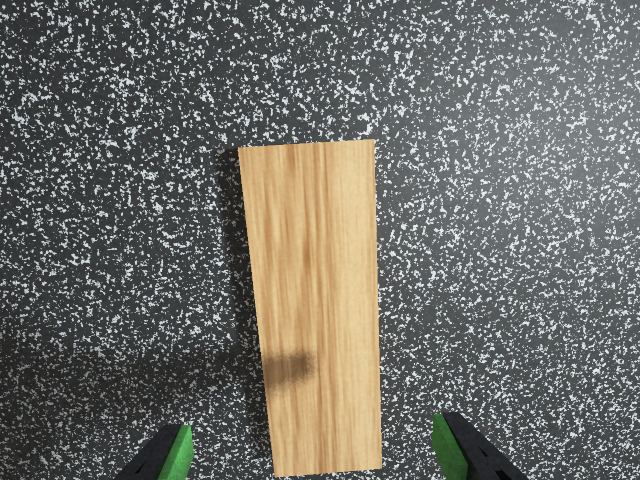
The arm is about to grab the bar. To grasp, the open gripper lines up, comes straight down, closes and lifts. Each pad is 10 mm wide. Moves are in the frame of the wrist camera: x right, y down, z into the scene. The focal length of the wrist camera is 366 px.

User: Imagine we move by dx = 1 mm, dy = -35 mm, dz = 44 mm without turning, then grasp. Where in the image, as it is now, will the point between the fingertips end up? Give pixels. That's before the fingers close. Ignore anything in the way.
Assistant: [317, 281]

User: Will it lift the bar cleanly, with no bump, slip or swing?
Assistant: Yes.

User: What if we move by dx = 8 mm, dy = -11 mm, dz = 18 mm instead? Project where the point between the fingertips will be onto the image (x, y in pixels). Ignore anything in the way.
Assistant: [339, 367]

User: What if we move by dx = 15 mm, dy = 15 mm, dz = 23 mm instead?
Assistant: [360, 444]
